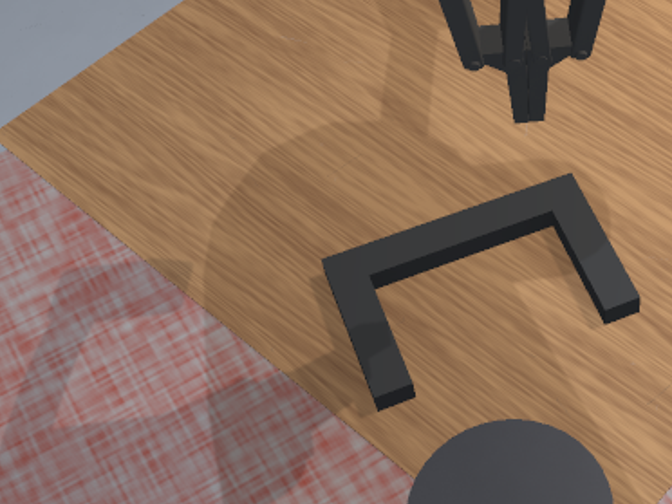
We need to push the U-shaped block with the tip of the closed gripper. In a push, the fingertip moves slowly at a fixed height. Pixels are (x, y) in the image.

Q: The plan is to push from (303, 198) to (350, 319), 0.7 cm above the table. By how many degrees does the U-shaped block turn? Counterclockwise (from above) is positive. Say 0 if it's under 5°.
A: 22
